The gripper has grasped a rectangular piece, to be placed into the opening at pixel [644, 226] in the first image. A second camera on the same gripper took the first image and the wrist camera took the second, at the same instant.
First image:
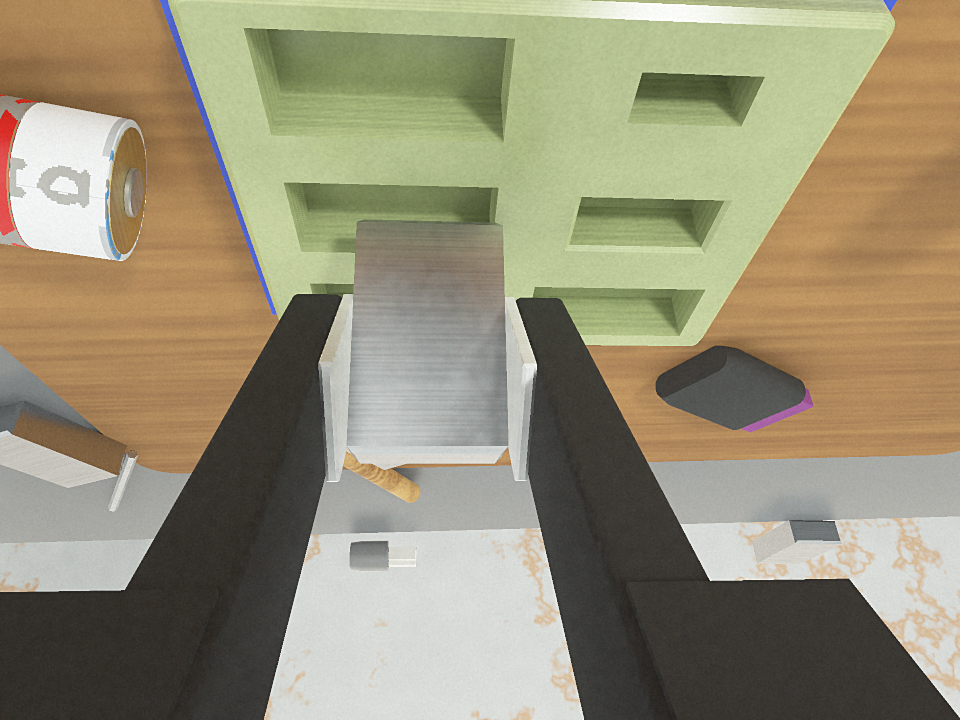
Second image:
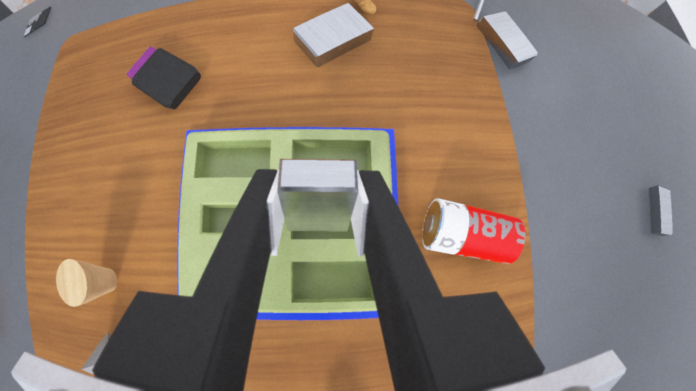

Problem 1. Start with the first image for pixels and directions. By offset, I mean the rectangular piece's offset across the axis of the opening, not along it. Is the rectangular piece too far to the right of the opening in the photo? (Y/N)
N
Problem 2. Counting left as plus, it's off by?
41.2 mm
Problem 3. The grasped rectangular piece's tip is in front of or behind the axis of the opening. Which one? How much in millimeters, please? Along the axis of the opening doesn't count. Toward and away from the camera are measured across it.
8.7 mm in front
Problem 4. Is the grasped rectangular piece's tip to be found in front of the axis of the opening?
yes
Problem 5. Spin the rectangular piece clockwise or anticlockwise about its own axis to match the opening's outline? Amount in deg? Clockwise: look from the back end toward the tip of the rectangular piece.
1 deg anticlockwise
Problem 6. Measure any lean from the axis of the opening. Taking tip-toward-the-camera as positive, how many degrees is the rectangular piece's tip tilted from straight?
14 degrees
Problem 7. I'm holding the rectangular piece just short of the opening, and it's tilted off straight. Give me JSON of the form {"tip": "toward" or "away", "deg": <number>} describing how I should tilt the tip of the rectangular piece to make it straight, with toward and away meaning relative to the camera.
{"tip": "away", "deg": 14}
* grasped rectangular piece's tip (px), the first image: [430, 233]
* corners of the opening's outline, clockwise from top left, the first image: [582, 200], [725, 204], [701, 250], [569, 248]
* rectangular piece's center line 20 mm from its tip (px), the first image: [429, 333]
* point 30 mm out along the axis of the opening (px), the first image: [671, 356]
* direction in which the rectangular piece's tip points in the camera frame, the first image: [-0.01, -0.96, 0.29]
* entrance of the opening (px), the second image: [228, 218]
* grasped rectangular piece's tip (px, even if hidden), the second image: [317, 218]
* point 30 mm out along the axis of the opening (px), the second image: [208, 209]
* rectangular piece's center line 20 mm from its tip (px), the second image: [317, 201]
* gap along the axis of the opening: 3.4 mm
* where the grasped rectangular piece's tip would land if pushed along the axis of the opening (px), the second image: [317, 219]
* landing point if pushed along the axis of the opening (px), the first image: [430, 220]
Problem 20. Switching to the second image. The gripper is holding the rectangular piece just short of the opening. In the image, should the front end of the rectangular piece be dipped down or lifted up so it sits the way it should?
up
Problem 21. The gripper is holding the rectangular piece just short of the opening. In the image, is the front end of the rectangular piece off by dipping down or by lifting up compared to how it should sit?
down
